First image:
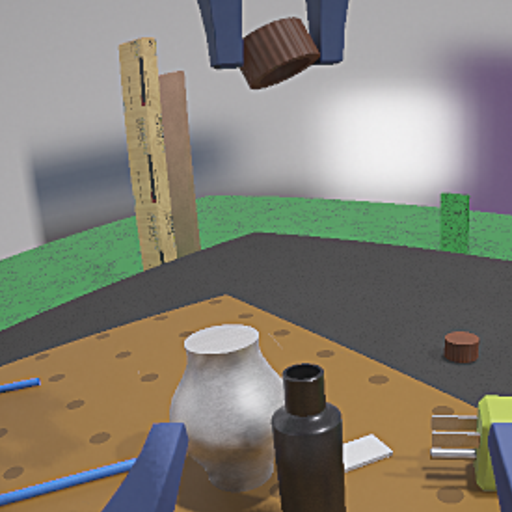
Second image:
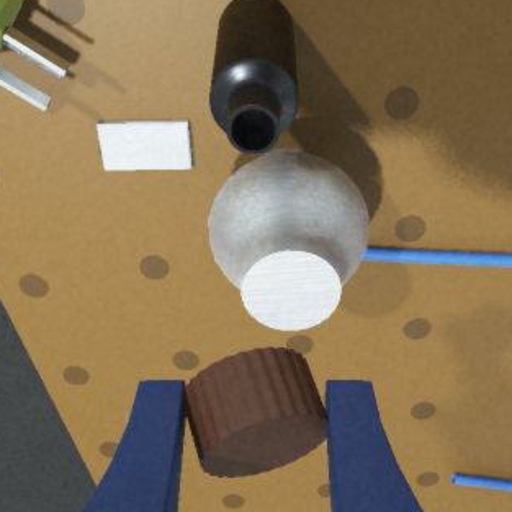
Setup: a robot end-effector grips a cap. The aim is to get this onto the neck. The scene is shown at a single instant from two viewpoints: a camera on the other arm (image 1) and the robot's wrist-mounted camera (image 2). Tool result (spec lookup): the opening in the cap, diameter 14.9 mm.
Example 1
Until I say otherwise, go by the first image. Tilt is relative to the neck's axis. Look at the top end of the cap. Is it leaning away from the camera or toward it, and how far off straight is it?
Away from the camera, 11 degrees
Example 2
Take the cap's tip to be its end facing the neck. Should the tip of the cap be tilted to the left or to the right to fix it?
The tip should be tilted to the left.
